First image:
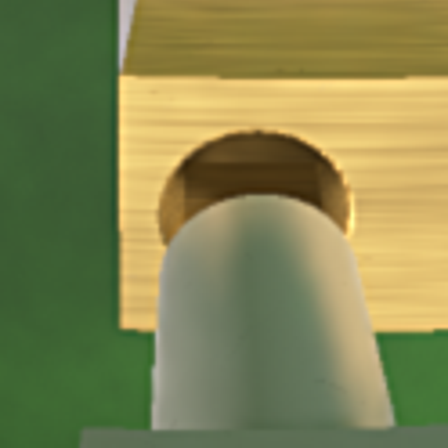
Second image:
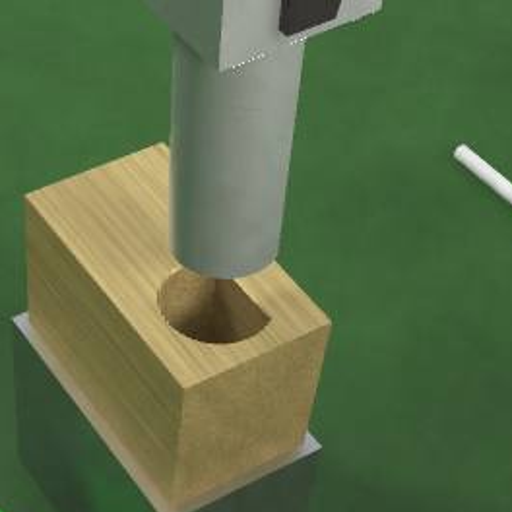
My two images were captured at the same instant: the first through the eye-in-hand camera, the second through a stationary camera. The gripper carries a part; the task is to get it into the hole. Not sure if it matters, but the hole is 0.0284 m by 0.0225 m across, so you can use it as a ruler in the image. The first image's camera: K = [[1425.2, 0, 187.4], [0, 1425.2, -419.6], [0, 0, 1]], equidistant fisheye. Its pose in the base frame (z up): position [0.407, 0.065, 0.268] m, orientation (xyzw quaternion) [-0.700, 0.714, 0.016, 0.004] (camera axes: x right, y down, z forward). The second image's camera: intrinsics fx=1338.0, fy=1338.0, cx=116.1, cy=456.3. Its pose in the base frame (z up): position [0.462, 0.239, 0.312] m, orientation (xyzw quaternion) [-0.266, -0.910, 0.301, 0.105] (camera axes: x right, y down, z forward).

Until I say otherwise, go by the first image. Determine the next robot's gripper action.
It's lined up and straight, so guide it straight in.
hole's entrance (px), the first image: (256, 216)
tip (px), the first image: (258, 282)
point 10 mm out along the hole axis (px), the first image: (257, 246)
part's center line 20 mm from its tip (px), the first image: (265, 354)
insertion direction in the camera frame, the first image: [0.03, -0.02, 1.00]
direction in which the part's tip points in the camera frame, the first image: [0.00, 0.01, 1.00]
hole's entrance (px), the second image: (216, 300)
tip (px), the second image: (223, 238)
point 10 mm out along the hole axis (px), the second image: (219, 271)
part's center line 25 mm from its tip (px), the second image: (230, 154)
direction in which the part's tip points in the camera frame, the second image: [0.00, 0.61, 0.79]
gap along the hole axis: 21.1 mm
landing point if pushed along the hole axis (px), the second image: (215, 300)
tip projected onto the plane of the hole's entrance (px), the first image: (256, 215)
